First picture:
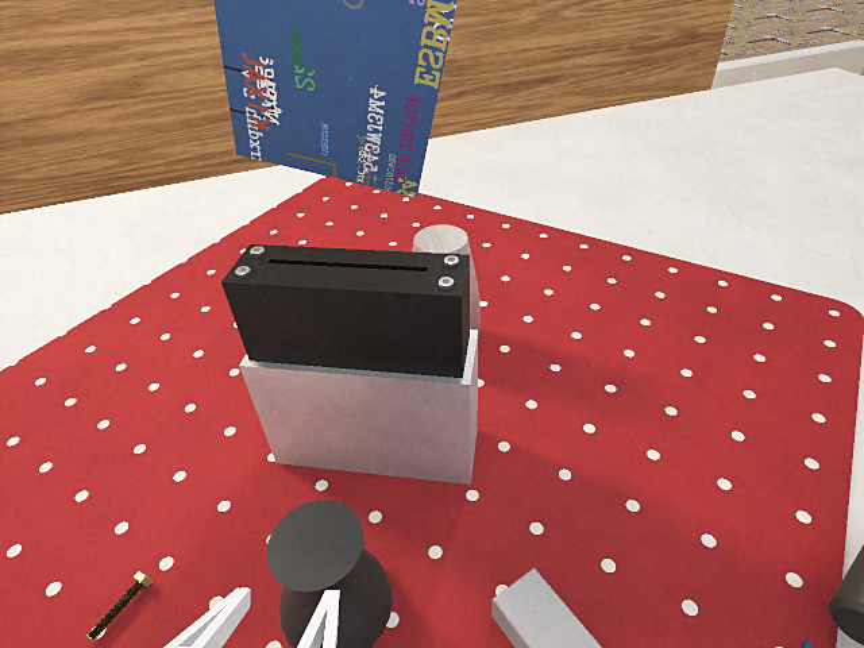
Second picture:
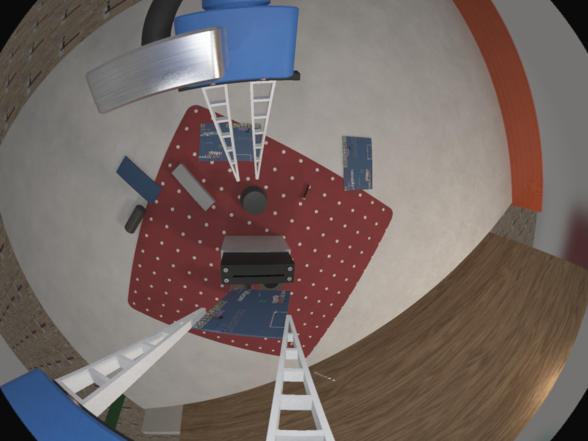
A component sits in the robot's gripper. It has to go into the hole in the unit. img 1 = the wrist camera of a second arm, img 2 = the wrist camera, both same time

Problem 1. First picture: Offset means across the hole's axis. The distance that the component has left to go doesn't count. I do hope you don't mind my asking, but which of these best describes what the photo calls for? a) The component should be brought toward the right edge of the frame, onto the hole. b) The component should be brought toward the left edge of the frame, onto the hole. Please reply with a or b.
a
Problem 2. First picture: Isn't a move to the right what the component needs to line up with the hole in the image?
Yes
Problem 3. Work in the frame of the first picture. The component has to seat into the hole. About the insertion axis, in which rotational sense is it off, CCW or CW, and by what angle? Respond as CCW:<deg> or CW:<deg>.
CCW:2
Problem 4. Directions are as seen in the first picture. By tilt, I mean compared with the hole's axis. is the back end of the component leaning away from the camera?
no
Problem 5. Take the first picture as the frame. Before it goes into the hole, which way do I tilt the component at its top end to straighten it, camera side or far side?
Far side
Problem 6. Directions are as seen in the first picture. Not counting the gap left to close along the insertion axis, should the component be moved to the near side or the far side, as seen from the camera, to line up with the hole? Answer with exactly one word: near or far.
far
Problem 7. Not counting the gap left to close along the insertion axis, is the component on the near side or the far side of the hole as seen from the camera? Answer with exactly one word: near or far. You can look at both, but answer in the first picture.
near
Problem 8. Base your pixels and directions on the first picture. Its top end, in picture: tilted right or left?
right
